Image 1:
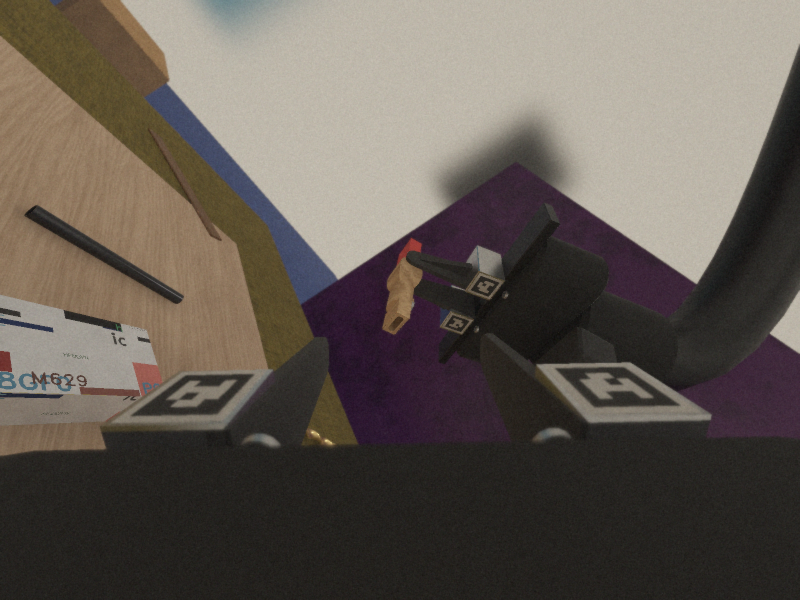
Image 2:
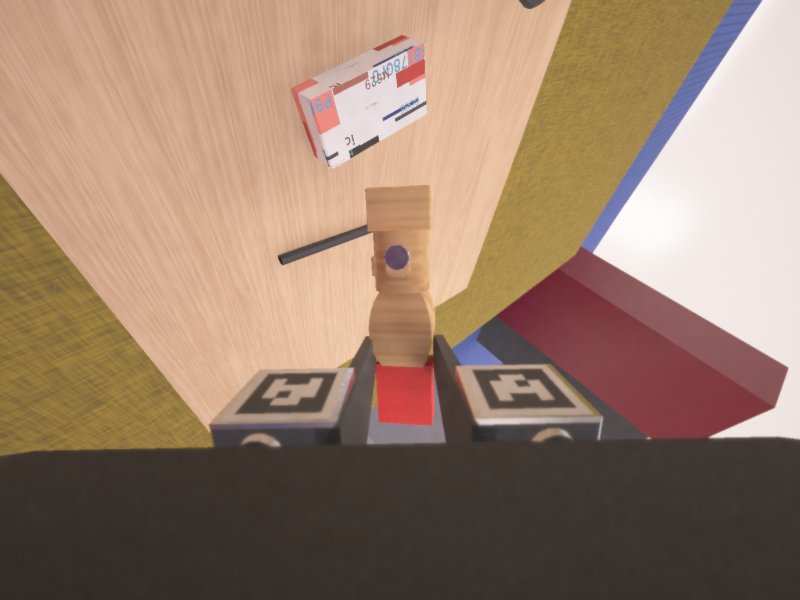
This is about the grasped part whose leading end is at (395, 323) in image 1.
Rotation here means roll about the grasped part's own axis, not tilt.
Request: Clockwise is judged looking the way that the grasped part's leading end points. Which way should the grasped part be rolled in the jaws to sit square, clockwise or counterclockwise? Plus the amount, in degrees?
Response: Clockwise, 10°
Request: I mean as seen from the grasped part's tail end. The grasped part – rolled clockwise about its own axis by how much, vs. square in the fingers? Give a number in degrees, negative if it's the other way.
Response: -10
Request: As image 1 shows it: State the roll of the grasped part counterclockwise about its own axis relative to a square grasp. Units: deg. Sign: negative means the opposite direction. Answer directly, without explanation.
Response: -10
